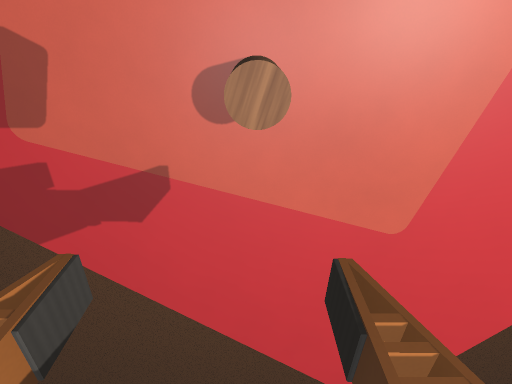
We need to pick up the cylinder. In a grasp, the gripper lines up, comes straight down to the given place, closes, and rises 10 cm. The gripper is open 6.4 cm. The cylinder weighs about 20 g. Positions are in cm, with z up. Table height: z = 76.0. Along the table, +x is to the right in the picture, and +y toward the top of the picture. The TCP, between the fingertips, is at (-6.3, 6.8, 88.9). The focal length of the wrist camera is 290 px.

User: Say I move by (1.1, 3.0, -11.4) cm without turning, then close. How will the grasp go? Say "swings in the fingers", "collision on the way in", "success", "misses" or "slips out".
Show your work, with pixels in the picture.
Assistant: Open fingertips: (193, 88) and (307, 91)
Their height above the table: 1.5 cm
Way in: clear.
The fingers overlap it by 2.2 cm from their tips.
Width at the pads: 3.3 cm
Once gripped, the pads press on it head-on.
Weight: about 20 g
Center of mass: (257, 90), 0.0 cm horizontally from the middle of where it's gripped
The pads can hold that.
Answer: success

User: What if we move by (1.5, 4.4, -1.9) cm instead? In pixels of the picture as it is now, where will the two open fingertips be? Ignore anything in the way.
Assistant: (135, 89) and (389, 97)

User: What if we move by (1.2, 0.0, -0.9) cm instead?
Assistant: (141, 255) and (360, 258)

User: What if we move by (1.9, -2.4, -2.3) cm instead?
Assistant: (185, 278) and (356, 280)

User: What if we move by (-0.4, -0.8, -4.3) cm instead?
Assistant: (134, 215) and (291, 218)

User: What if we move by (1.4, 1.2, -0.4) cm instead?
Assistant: (138, 230) and (383, 235)

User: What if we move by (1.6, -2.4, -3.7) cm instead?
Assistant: (185, 254) and (338, 256)

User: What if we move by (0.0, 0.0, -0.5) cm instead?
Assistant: (96, 263) and (324, 266)

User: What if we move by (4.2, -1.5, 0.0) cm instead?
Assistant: (247, 314) and (464, 316)
